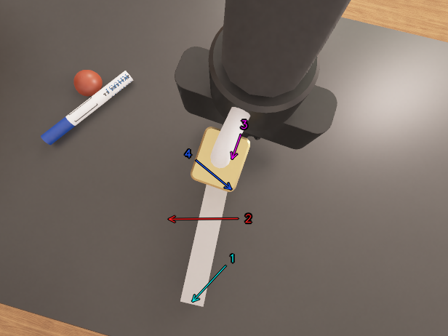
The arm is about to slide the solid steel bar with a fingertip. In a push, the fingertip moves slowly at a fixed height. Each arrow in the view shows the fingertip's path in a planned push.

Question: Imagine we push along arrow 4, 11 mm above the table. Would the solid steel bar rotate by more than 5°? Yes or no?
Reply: Yes
